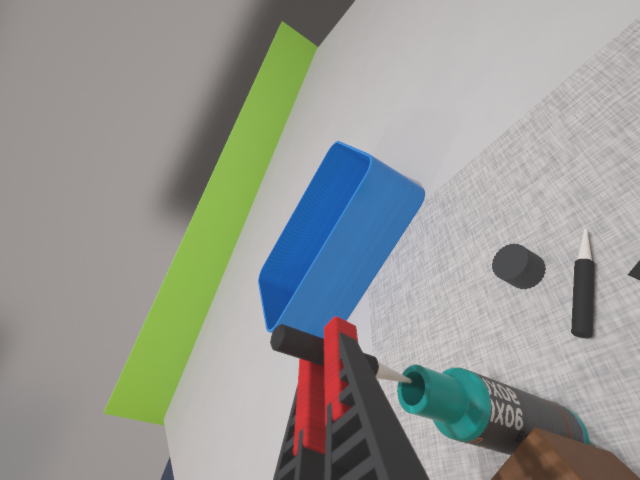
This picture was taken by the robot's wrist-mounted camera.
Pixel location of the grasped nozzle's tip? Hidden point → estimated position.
(410, 381)

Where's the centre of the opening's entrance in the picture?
(412, 388)

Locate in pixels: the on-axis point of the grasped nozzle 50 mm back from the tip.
(289, 340)

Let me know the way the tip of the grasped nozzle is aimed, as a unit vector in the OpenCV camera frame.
[0.83, 0.40, 0.38]

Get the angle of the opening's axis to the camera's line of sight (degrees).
47°

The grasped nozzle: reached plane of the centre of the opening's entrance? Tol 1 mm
Yes

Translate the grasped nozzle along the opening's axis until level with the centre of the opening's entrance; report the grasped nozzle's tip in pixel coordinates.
(410, 381)

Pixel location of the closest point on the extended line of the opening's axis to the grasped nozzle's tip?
(412, 388)

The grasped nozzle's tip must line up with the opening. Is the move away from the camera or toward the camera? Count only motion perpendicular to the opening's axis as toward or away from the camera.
Toward

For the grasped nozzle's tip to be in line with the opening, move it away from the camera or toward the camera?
Toward

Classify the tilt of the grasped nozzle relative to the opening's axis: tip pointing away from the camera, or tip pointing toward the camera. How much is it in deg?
0°
